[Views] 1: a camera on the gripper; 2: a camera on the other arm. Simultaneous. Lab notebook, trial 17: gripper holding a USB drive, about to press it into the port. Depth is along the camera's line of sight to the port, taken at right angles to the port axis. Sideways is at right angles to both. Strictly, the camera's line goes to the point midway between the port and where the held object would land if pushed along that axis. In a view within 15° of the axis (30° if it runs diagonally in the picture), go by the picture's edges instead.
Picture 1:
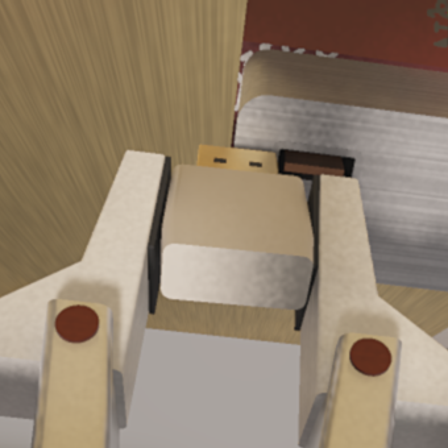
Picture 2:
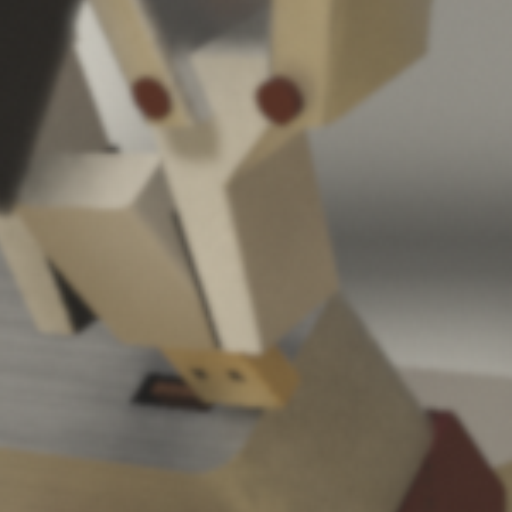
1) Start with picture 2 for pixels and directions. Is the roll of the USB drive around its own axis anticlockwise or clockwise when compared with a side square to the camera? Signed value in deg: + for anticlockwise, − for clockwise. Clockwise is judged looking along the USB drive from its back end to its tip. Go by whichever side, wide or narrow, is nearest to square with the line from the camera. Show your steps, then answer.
Across its tip, its midline runs from (243, 406) to (262, 375)
Square to the camera, that would run from (236, 403) to (269, 378)
So it's rolled about 33° anticlockwise
Answer: 33
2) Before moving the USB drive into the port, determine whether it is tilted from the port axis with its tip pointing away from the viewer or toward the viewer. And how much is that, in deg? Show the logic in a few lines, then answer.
Tip at (253, 390)
30 mm back along its center line: (107, 209)
If it were straight, that would be at (114, 213)
The difference has a component of 7.4 px away from the viewer
At about 5.57 px/mm, that's 7.4 / 5.57 = 1.3 mm
Its back end leans asin(1.3 / 30) = 2° that way, so its tip points toward the viewer
Answer: Toward, 2°
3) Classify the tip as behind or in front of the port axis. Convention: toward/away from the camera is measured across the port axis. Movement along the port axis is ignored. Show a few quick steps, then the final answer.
Picture 2: tip at (253, 390), port at (178, 392)
Picture 1: tip at (236, 161), port at (315, 167)
Let g be the gap along the axis, d the offset away from picture 2's camera, and s the offset to the right in picture 2
s ≈ 6.6 mm
In picture 2 it looks -5.0 mm out along the axis: 0.78 g + 0.63 d - 0.01 s = -5.0
In picture 1 it looks -12.1 mm across the axis (right is positive): 0.65 d - 0.76 s = -12.1
Solving: g = 2.5 mm, d = -10.9 mm
Answer: In front
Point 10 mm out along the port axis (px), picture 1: (318, 192)
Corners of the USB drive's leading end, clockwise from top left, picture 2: (222, 372), (303, 378), (284, 410), (203, 403)
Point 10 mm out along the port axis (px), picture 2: (134, 338)
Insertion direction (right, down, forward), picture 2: [0.31, 0.65, 0.70]
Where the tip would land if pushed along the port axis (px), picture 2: (263, 404)
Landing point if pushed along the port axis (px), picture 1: (236, 155)
